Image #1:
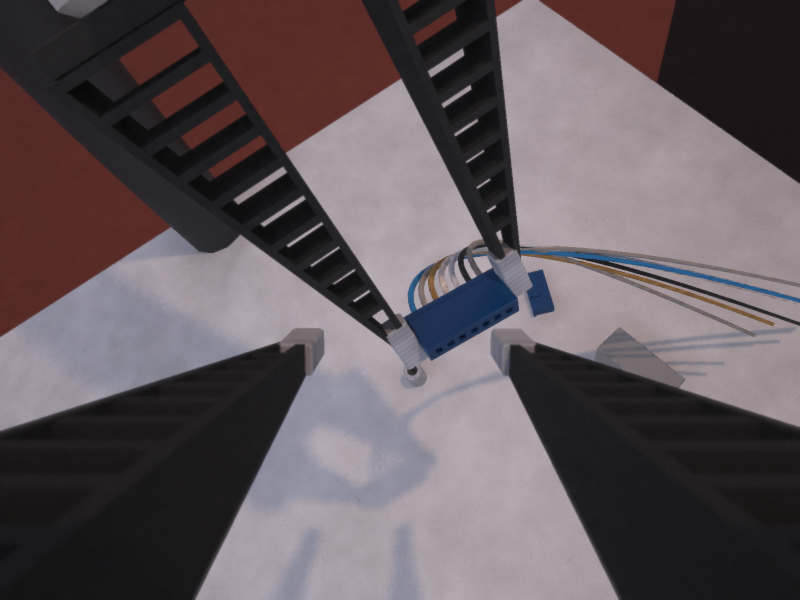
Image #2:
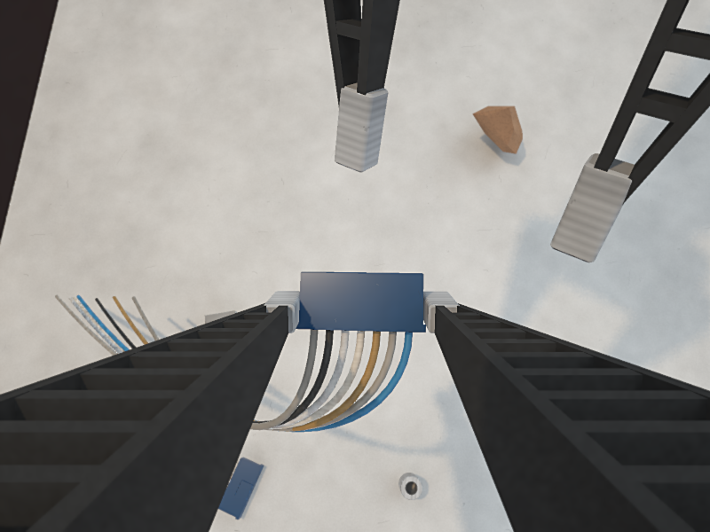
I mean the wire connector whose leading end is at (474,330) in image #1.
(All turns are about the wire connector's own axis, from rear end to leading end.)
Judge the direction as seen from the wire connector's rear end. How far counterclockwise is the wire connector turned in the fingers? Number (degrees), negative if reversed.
6
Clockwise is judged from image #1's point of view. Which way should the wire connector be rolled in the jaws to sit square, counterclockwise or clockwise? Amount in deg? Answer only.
6 deg counterclockwise
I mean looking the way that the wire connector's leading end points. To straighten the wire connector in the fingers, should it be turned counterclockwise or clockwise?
clockwise
